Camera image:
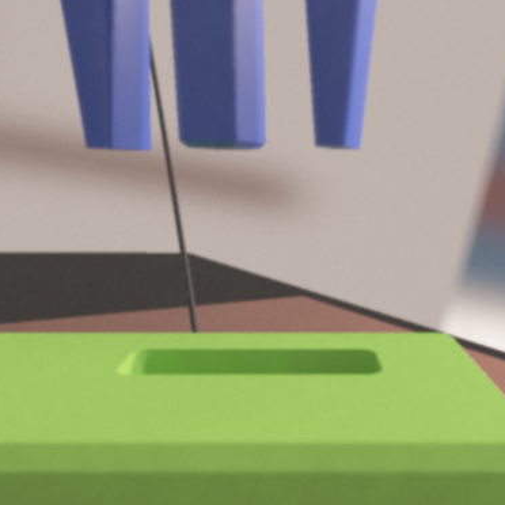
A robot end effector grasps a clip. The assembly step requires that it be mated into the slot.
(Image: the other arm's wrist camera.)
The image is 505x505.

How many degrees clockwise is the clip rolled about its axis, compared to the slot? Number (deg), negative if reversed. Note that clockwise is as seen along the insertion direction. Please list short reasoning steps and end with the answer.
Across its tip, its midline runs from [108, 149] to [353, 147]
Matched to the slot, that would run from [94, 148] to [355, 148]
So it's rolled about 14° clockwise
Answer: 14

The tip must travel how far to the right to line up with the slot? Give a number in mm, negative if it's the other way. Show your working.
Tip at [224, 148], slot at [252, 360]
Gap along the axis ≈ 19.1 mm
Pushed straight in, it lands at [233, 370]
Its miss has a component of 18.7 px to the left
Scale that way ≈ 10.53 px/mm
Offset = 18.7 / 10.53 = 1.8 mm
Answer: 1.8

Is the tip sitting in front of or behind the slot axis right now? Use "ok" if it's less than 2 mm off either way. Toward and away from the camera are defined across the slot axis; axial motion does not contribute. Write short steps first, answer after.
Tip at [224, 148], slot at [252, 360]
Gap along the axis ≈ 19.1 mm
Pushed straight in, it lands at [233, 370]
Its miss has a component of 9.4 px toward the viewer
Scale that way ≈ 3.15 px/mm
Offset = 9.4 / 3.15 = 3.0 mm
Answer: In front

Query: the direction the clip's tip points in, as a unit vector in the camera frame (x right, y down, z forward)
[0.00, 0.93, 0.36]

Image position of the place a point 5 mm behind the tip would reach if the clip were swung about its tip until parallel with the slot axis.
[222, 80]
